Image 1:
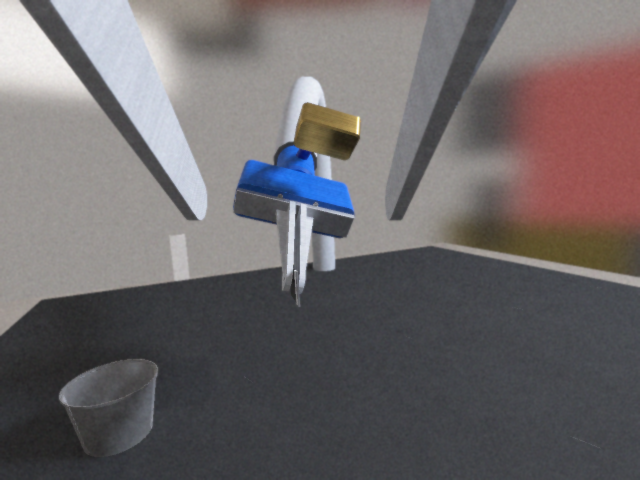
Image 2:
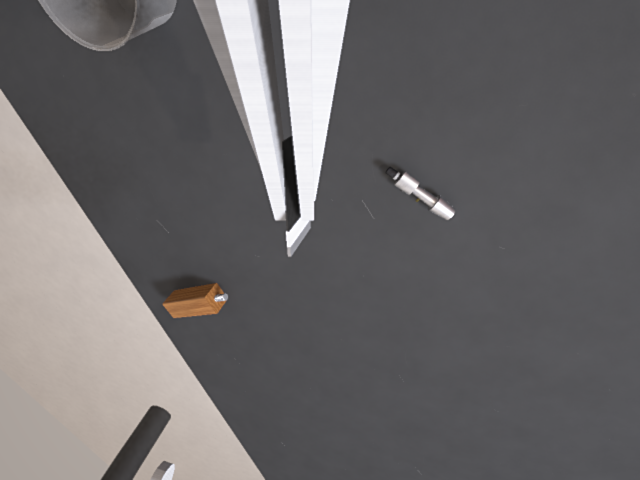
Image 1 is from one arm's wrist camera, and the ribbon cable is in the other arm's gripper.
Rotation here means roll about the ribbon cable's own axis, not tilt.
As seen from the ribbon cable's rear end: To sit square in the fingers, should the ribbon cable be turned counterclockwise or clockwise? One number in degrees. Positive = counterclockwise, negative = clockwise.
16.2
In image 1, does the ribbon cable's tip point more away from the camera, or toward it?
Toward
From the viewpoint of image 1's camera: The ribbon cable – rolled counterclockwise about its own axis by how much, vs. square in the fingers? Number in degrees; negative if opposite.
16.2
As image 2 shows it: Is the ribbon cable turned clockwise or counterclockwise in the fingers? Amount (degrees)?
Clockwise, 16.2 degrees
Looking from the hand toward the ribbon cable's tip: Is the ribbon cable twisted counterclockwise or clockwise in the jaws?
Clockwise
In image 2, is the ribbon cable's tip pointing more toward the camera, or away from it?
Away
